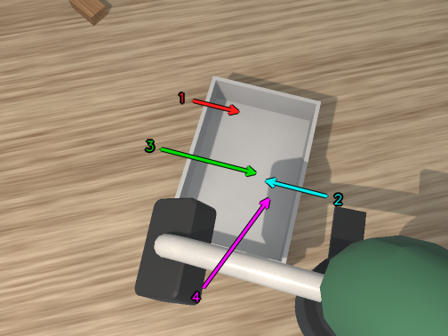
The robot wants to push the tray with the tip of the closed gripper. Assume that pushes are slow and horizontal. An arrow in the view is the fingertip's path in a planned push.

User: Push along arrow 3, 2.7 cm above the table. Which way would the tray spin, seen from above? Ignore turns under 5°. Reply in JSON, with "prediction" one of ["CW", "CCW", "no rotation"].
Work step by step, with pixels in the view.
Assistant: The push goes from [161, 149] to [254, 172].
In the view, it goes mostly right.
The center of mass is at [245, 174].
The push's line passes through the center of mass.
Pushing right, through the center of mass, slides it with almost no turn.
Answer: {"prediction": "no rotation"}
